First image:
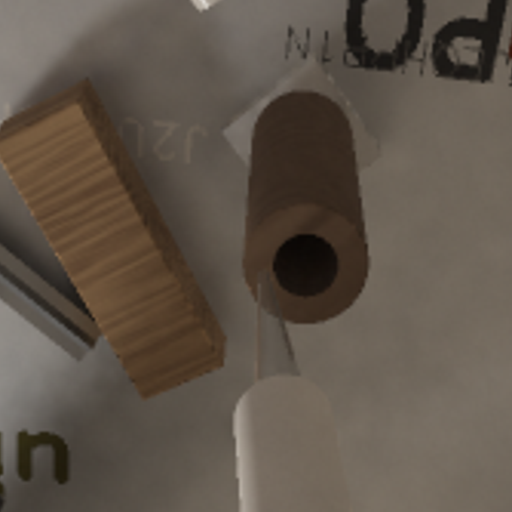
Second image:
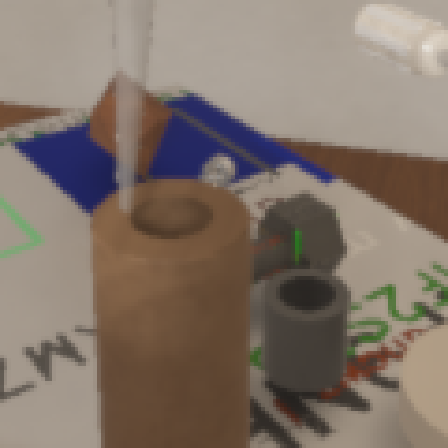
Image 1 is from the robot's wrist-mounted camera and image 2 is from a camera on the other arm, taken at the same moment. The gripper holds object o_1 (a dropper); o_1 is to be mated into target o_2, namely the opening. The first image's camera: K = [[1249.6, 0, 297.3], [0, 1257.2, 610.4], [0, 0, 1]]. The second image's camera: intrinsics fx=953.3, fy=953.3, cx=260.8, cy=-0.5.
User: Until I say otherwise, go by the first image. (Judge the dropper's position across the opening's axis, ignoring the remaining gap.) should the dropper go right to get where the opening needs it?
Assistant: yes
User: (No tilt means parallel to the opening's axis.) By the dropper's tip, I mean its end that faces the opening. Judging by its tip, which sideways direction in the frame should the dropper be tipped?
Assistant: Right
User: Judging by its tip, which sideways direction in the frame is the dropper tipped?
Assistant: Left
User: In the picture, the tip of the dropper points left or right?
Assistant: left
